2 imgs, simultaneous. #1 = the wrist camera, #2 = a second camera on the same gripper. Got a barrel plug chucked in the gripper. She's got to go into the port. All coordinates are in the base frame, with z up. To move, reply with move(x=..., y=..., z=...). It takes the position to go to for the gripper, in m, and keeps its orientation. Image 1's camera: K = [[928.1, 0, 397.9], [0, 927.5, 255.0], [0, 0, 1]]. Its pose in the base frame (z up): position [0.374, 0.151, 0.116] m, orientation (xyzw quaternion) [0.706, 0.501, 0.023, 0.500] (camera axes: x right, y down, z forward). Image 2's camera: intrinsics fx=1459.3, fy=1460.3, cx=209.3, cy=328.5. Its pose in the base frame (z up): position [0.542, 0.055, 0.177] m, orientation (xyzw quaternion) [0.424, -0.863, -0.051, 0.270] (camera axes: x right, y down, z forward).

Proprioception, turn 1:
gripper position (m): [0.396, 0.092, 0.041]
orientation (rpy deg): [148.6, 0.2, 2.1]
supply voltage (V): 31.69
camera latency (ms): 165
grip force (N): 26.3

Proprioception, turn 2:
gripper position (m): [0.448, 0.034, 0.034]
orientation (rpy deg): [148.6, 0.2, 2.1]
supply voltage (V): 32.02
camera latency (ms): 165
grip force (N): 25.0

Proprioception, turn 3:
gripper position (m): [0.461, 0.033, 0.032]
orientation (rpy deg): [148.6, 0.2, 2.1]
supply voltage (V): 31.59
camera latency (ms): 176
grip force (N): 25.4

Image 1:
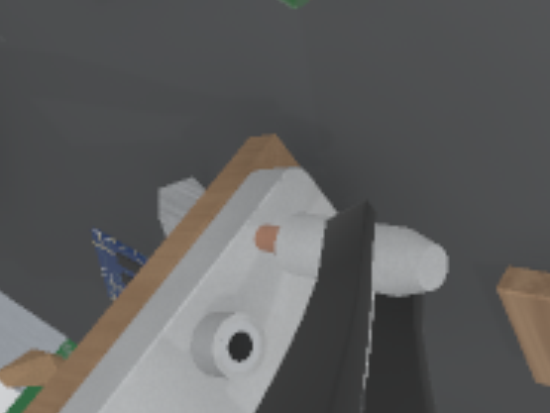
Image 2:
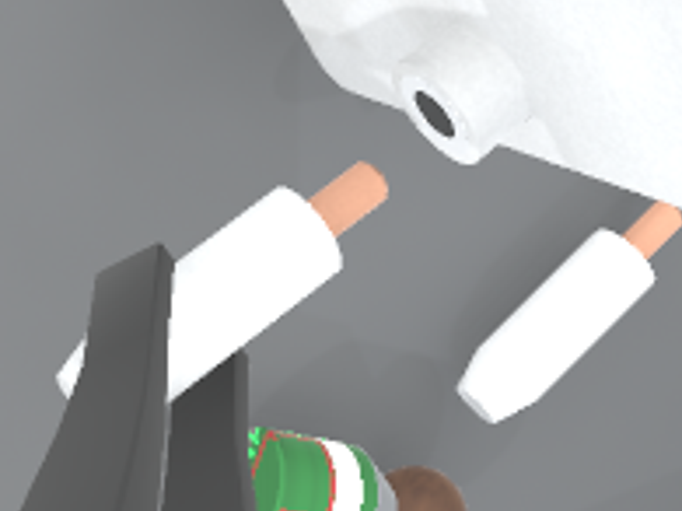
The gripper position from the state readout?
[0.461, 0.033, 0.032]
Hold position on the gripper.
move(x=0.461, y=0.033, z=0.032)
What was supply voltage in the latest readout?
31.59 V
